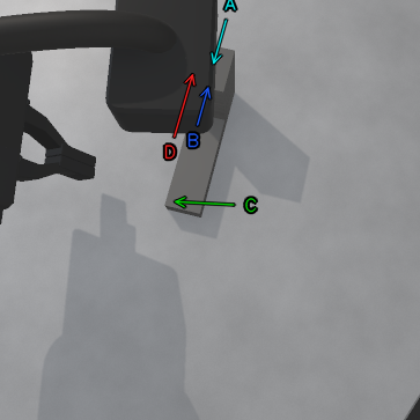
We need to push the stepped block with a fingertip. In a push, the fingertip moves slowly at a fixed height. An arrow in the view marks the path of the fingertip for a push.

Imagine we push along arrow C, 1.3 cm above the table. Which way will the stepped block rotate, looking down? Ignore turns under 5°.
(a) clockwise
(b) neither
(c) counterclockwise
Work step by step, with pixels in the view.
The push goes from [233, 204] to [175, 201].
In the view, it goes mostly left.
The center of mass is at [206, 116]. Projected to the push's height, it's at [207, 121].
The push's line passes below the center of mass.
Pushing left, below the center of mass, turns it clockwise.
Answer: a
